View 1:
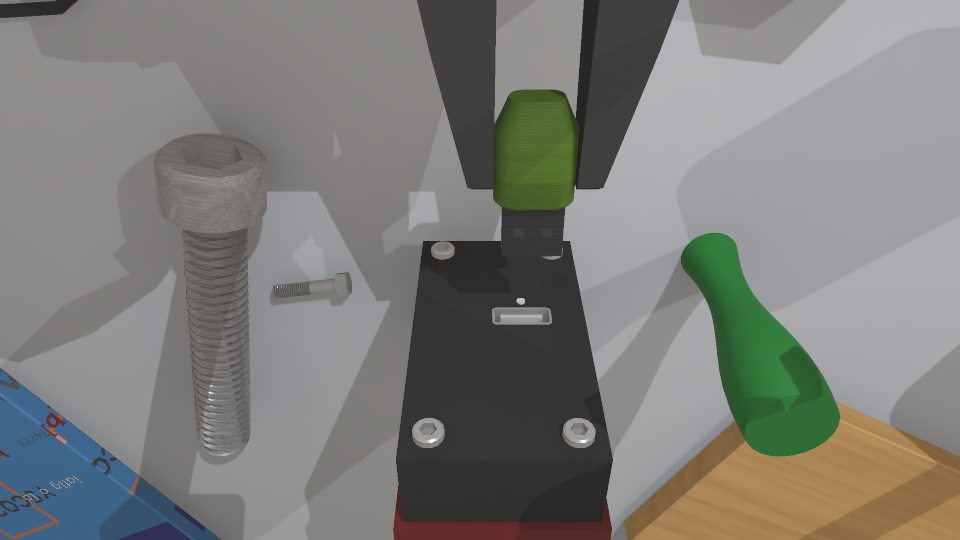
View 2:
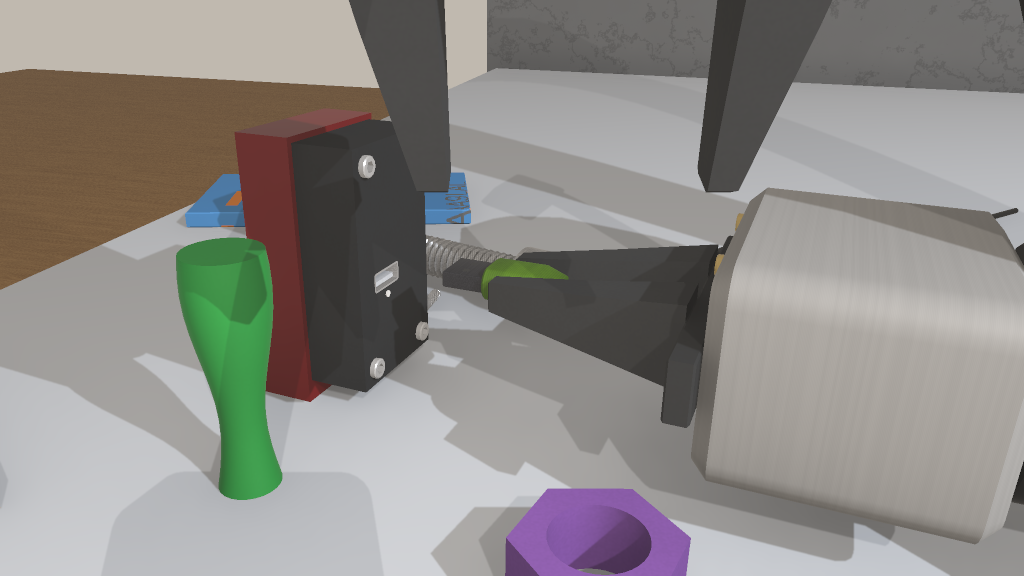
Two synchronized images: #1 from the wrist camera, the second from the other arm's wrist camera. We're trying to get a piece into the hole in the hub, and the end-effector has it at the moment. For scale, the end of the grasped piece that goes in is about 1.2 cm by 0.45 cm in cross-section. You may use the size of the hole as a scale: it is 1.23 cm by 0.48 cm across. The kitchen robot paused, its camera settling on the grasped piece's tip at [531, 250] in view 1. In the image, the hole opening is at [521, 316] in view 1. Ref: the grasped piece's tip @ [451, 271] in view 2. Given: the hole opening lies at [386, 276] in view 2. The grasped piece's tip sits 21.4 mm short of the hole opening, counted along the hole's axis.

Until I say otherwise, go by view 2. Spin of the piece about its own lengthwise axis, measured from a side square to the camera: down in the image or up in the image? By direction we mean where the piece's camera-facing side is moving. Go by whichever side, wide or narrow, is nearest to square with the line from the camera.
Down
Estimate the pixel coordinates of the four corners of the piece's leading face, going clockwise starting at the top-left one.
[442, 271], [460, 257], [460, 272], [442, 286]
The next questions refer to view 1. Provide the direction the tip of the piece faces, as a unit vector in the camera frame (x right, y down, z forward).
[0.01, 0.81, 0.58]
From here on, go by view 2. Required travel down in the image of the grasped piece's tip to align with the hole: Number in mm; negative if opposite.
+4.5
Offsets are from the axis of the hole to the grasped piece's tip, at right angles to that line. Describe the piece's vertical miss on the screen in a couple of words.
Too far up
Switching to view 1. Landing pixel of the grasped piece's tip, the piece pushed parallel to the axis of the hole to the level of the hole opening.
[526, 331]
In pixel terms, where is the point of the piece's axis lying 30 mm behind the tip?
[537, 109]
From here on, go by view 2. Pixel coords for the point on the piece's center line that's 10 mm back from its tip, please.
[484, 277]
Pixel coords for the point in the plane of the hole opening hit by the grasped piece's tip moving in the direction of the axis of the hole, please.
[384, 260]
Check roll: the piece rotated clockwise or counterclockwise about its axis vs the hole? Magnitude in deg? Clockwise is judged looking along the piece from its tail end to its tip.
0°
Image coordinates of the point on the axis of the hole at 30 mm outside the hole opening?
[480, 293]
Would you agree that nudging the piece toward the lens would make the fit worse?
Yes
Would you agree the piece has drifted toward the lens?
Yes
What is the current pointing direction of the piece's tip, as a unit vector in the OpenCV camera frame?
[-0.93, -0.15, 0.33]
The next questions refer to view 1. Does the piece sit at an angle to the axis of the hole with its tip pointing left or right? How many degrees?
Right, 1°
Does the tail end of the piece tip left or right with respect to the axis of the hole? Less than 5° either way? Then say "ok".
ok
